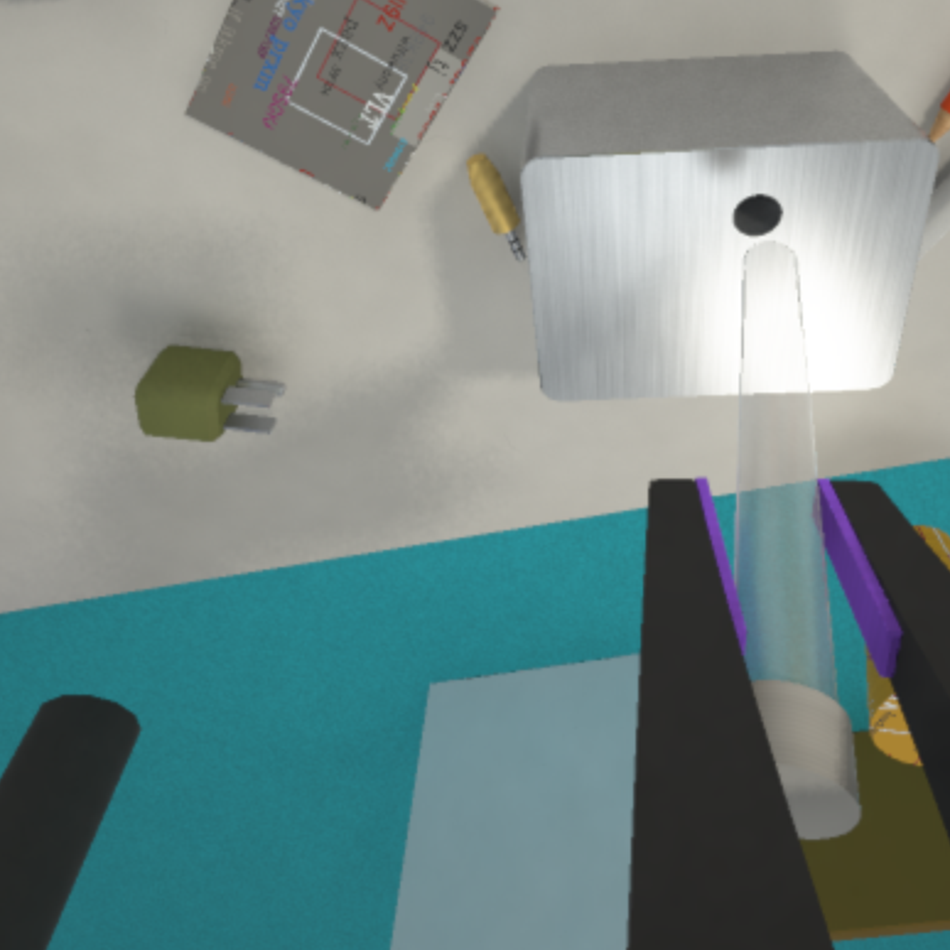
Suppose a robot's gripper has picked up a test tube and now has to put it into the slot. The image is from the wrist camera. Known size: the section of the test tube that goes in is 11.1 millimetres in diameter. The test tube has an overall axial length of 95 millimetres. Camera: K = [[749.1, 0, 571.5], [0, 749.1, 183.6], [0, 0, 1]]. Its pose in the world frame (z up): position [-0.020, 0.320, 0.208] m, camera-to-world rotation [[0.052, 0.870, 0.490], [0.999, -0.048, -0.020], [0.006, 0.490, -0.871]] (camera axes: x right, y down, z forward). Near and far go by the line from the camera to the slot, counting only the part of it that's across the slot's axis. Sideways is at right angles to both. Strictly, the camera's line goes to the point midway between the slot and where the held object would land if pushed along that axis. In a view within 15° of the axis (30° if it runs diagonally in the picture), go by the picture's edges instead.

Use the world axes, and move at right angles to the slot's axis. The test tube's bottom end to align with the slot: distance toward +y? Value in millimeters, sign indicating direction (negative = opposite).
2.8
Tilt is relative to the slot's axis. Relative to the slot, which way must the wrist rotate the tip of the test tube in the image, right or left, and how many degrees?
Left, 11 degrees
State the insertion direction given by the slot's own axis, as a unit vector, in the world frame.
[0.00, 0.00, -1.00]
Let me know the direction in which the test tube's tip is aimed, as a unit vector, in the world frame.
[0.03, 0.22, -0.98]
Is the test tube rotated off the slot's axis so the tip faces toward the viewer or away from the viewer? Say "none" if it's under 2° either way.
Away
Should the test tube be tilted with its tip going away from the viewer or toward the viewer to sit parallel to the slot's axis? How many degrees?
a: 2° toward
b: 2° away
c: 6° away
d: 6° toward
d
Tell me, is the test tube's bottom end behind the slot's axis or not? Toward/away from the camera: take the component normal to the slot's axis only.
No
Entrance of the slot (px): [757, 215]
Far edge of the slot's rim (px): [765, 234]
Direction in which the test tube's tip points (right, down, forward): [0.21, -0.46, 0.86]
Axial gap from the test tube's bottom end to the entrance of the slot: 23.2 mm
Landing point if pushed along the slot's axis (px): [746, 203]
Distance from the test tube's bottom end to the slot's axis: 4.5 mm
